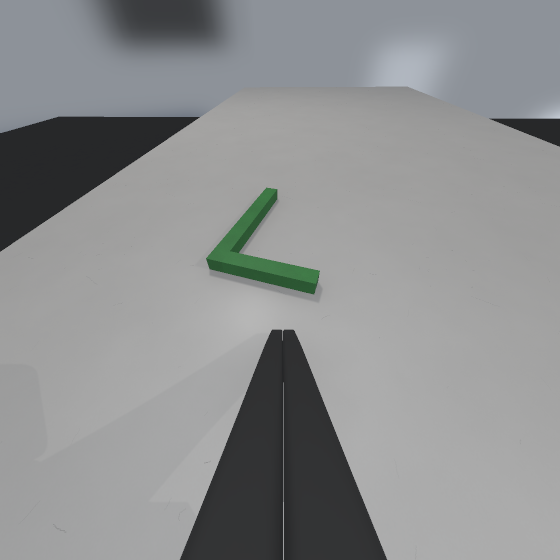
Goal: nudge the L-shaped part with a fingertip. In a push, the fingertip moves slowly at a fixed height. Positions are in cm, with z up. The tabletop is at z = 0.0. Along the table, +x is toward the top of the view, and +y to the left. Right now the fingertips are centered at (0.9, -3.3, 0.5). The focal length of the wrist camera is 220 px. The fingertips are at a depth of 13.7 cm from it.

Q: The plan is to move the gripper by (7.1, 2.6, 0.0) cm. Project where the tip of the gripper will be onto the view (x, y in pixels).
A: (251, 260)

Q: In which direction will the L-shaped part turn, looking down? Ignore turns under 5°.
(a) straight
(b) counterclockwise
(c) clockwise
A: a
